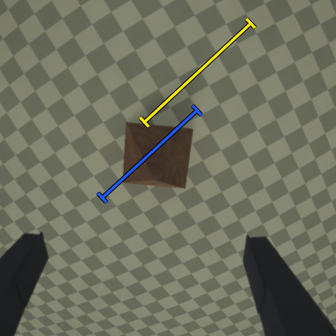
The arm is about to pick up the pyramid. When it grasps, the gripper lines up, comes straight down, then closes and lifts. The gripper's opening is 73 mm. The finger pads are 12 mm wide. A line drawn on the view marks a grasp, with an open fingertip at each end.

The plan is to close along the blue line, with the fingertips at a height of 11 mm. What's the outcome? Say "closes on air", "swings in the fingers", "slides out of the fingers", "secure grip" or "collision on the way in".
slides out of the fingers
